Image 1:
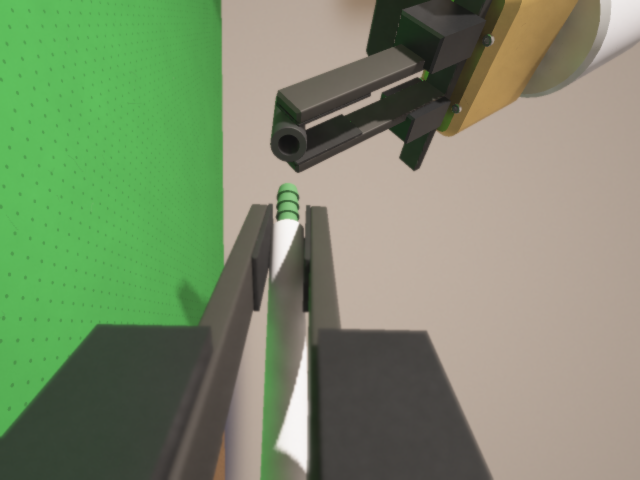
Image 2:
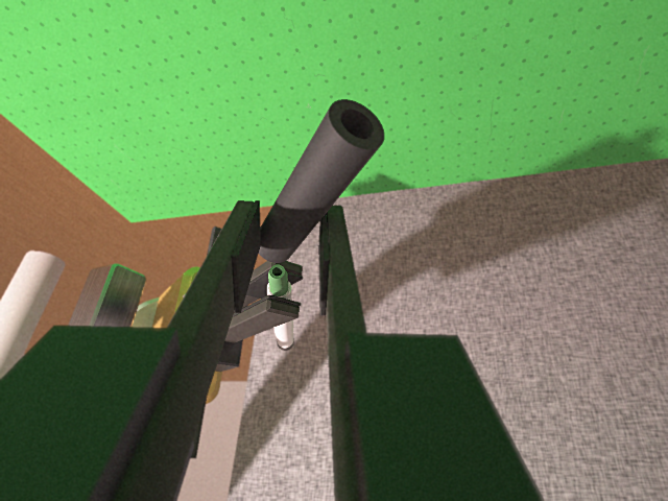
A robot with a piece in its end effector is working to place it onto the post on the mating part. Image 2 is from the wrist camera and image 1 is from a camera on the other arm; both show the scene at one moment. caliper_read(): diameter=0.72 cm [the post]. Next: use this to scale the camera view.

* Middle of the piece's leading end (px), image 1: (288, 145)
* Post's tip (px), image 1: (288, 188)
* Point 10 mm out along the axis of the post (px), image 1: (288, 166)
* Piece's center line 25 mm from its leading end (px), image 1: (288, 121)
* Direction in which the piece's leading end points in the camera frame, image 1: [0.07, 0.59, -0.81]
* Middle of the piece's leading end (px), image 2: (274, 244)
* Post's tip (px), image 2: (277, 271)
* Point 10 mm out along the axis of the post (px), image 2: (275, 258)
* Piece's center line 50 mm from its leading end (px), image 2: (346, 139)
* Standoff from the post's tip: 20 mm
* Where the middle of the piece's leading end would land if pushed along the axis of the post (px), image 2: (277, 271)
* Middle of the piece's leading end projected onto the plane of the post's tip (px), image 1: (288, 188)

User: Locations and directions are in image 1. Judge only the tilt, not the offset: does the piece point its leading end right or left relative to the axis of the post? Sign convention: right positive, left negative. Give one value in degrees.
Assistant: 0

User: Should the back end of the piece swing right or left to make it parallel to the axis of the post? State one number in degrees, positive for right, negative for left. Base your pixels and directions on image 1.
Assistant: 0

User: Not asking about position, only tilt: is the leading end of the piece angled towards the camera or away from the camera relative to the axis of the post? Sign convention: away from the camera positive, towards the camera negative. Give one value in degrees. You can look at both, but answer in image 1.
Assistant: -21

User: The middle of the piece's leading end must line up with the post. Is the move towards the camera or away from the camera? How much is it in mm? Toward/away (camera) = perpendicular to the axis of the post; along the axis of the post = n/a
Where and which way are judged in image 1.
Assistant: 0 mm

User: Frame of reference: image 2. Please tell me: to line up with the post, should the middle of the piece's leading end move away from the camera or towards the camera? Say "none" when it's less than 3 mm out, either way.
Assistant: none
